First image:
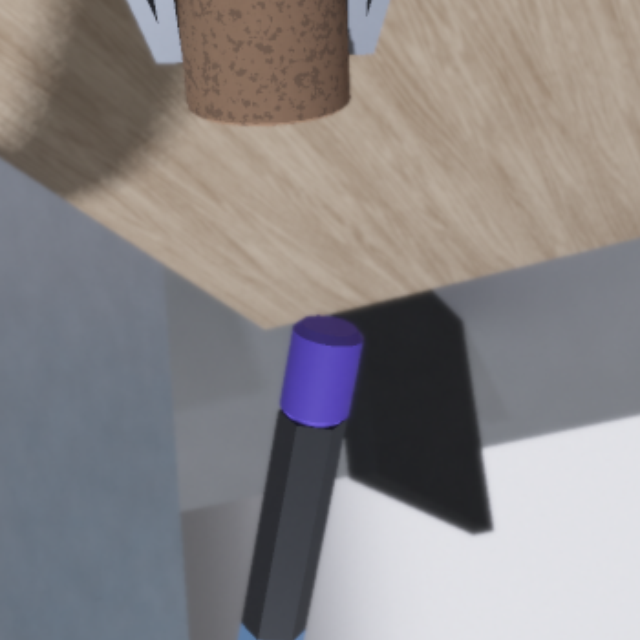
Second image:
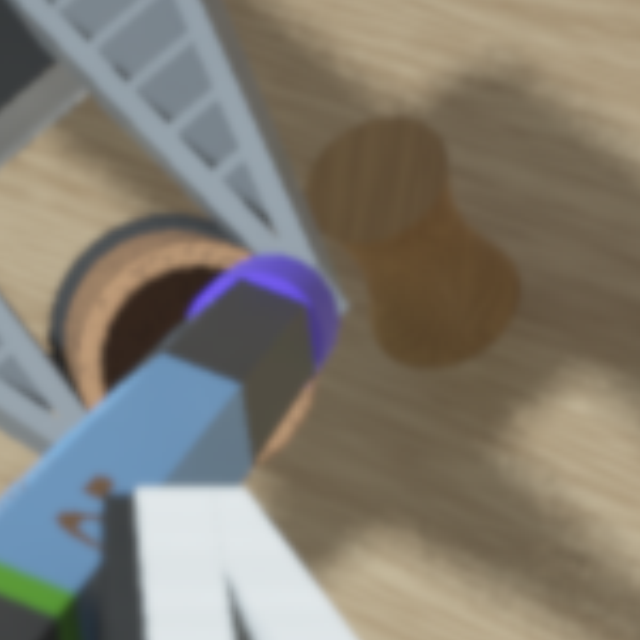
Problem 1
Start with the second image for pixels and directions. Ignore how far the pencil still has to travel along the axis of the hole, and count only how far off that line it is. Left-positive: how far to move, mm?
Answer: 3 mm
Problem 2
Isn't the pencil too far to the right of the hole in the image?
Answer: Yes
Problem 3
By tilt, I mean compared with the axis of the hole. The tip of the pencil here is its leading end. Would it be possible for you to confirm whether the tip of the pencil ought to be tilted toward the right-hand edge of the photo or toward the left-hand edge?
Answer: It ought to be tilted toward the left-hand edge.
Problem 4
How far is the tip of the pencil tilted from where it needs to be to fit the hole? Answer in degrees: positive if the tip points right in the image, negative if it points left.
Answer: +12.9°
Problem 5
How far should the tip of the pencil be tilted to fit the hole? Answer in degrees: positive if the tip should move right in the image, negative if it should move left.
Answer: -12.9°
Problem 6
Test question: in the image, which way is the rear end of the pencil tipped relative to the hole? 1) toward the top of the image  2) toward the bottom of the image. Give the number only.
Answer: 2
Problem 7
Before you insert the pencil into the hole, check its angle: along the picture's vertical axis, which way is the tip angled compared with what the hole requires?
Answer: Up
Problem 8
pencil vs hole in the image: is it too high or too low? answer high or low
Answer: high
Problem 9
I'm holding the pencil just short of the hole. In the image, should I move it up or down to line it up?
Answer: down
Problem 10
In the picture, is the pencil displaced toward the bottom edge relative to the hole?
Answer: No
